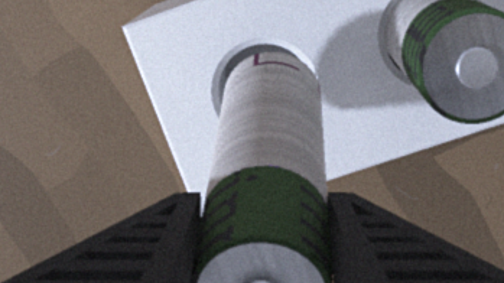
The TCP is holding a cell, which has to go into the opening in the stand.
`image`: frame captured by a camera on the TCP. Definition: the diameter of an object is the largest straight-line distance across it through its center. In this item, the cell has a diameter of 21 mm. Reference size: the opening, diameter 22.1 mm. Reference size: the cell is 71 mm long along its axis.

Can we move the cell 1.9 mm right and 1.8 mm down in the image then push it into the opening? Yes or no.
No. That move goes the wrong way. Tilt the cell's back end 13° up in the image, pivoting on its tip. Move the cell 1.9 mm left and 1.8 mm down in the image. Then slide it straight in.

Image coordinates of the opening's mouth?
(265, 92)

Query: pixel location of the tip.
(272, 96)

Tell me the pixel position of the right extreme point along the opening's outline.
(312, 92)

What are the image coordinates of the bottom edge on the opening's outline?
(265, 137)

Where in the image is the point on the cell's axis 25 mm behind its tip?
(269, 150)

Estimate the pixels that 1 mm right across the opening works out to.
4.3

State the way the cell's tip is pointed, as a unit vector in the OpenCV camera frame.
[0.03, -0.51, 0.86]

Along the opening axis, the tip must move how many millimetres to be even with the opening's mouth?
Can't tell exactly from nearly end-on: about 0 to 21 mm. A look from the side would help.

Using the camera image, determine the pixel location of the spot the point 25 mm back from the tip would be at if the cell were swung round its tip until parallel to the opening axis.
(271, 123)

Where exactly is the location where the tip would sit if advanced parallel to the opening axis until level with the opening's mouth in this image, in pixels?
(273, 84)
